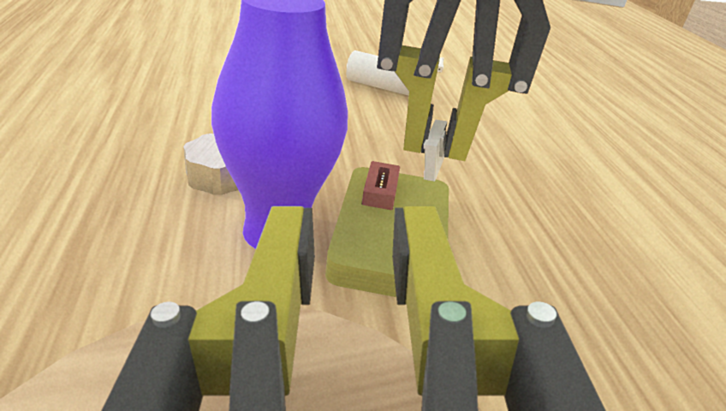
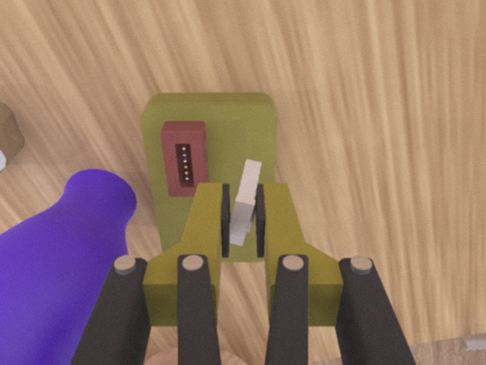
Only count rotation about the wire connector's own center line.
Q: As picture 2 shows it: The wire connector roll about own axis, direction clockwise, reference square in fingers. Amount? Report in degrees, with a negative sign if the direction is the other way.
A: 10.2

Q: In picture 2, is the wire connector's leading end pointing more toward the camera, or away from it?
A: Away

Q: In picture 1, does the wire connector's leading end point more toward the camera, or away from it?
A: Away
